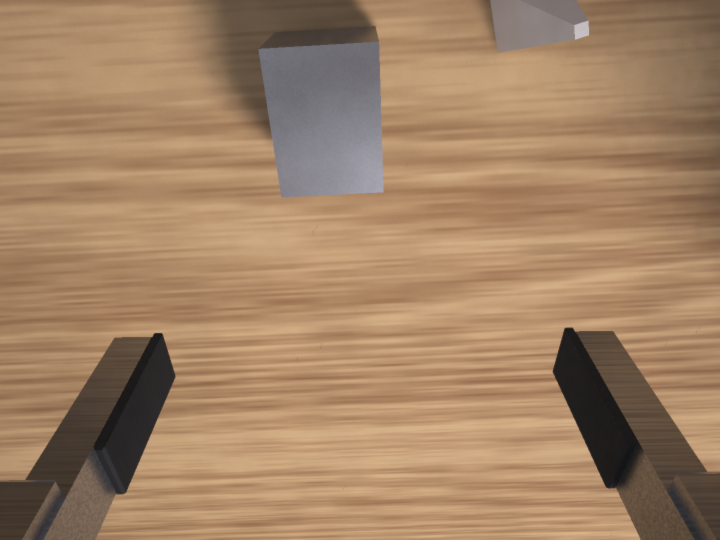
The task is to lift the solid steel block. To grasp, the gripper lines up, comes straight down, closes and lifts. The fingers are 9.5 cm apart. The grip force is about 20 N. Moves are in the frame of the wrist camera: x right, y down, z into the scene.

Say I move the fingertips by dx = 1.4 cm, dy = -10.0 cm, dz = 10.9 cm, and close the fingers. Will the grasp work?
No

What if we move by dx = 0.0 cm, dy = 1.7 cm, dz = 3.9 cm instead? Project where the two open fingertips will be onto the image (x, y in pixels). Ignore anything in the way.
(216, 386) and (509, 383)

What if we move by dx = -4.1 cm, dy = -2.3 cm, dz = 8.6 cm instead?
(152, 264) and (378, 261)

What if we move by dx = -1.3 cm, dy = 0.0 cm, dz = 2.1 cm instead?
(153, 342) and (483, 337)

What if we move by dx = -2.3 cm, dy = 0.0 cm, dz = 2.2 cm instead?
(120, 341) and (448, 337)
